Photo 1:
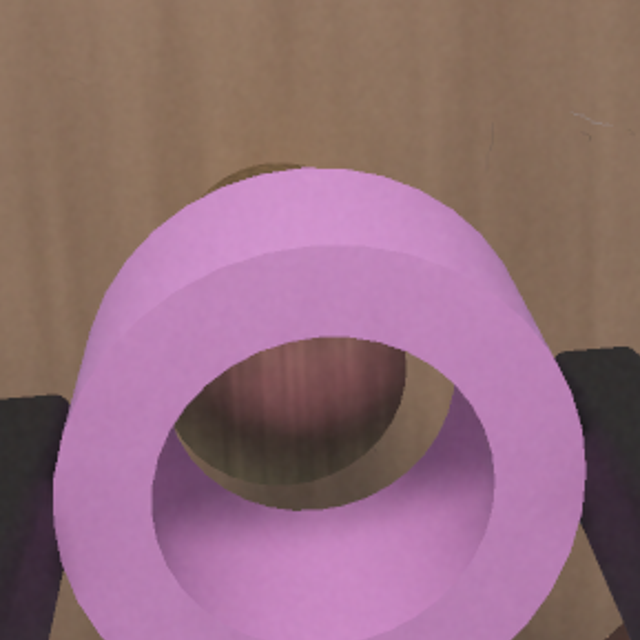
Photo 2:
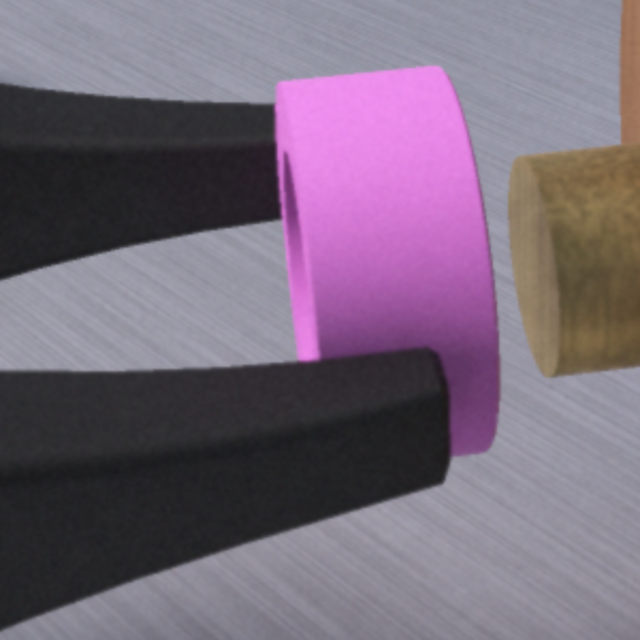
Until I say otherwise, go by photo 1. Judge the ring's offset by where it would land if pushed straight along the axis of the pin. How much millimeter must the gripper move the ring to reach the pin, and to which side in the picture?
2.2 mm to the left

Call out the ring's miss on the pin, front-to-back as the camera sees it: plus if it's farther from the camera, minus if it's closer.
-3.4 mm
